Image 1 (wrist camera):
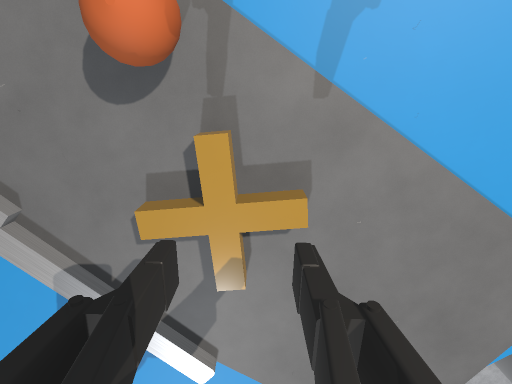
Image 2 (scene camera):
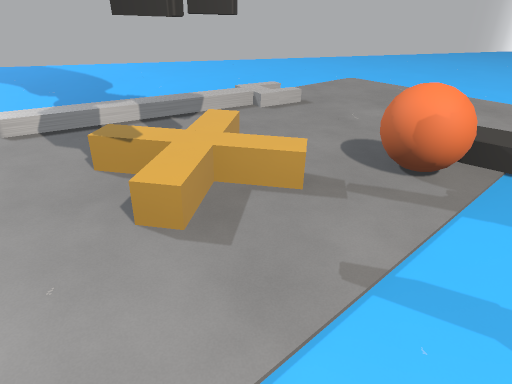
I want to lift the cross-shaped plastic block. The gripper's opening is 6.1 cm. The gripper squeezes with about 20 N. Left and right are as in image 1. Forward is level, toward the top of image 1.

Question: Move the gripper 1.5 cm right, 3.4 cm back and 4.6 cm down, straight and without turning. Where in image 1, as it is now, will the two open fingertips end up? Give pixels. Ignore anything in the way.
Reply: [220, 268] and [304, 270]

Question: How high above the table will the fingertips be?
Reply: 4.2 cm

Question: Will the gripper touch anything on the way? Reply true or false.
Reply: false

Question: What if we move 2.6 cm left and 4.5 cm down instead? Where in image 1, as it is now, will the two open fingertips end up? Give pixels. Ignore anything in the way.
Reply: [157, 226] and [246, 228]
